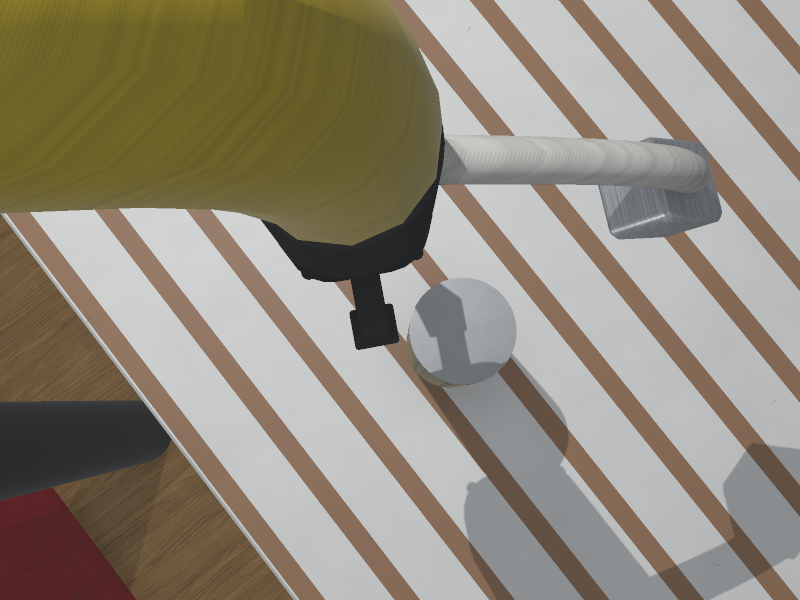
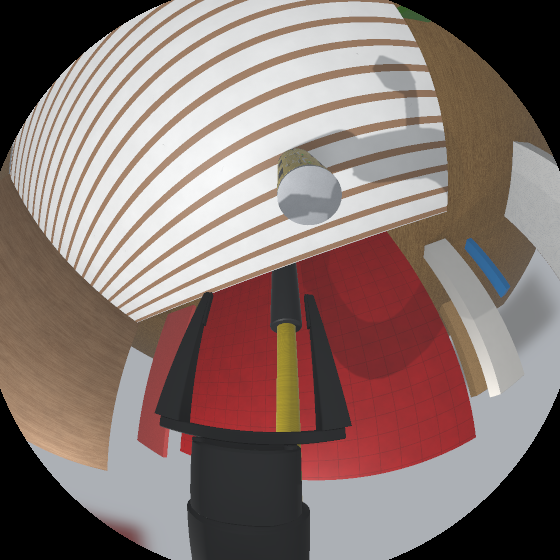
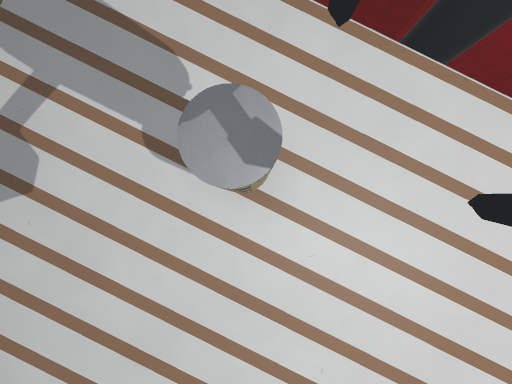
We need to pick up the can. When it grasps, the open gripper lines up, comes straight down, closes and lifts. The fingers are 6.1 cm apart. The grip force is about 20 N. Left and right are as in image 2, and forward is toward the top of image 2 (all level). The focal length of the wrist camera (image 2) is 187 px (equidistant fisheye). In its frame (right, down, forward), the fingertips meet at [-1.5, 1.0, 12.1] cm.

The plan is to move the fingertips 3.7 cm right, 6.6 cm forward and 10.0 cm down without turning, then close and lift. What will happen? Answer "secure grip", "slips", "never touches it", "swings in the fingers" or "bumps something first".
slips
